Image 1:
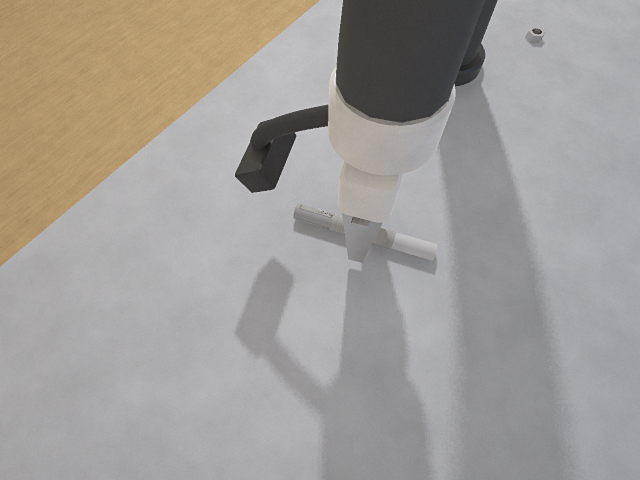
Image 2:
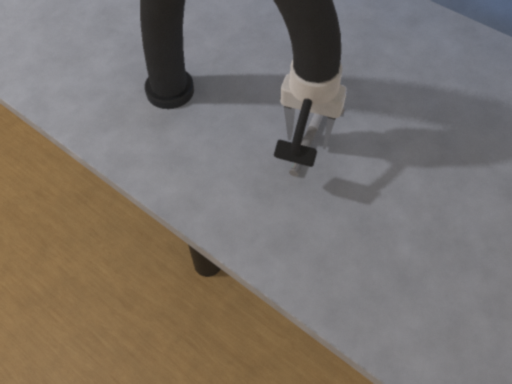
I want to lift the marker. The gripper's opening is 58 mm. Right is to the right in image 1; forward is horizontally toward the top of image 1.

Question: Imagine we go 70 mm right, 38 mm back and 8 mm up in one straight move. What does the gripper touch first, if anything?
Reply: Nothing
